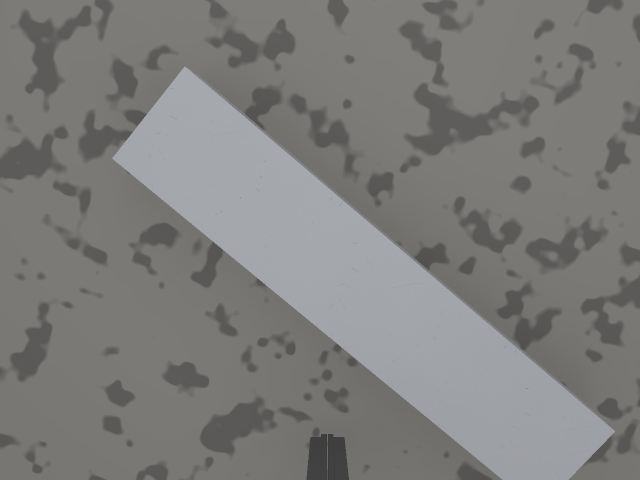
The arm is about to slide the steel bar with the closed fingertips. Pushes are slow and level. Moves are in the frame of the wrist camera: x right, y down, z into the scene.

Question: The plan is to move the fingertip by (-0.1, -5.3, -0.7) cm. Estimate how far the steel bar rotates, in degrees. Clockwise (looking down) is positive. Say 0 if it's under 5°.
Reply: 14

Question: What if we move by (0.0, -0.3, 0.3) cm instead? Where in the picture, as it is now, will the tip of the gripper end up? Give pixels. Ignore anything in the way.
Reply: (327, 441)
